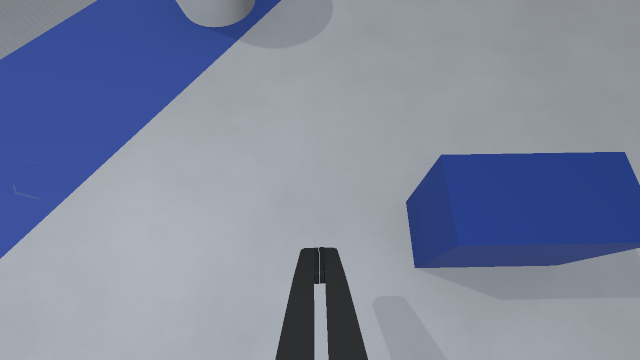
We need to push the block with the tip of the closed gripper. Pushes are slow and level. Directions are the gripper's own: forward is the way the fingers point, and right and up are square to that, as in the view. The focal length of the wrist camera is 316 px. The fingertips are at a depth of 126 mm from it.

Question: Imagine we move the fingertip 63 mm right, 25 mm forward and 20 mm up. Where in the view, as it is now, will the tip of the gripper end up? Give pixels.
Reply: [459, 175]

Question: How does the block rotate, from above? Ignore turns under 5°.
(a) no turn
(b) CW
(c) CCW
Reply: b

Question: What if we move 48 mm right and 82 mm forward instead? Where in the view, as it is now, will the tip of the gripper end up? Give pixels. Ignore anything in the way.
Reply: [392, 163]

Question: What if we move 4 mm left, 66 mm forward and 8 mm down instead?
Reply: [310, 189]

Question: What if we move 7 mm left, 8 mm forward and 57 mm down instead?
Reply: [307, 329]

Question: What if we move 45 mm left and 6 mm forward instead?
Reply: [210, 245]

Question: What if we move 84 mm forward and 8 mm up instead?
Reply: [316, 151]

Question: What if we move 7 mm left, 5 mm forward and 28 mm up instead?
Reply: [297, 184]

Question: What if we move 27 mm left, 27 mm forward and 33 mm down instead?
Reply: [267, 268]

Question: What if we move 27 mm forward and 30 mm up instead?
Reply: [316, 155]
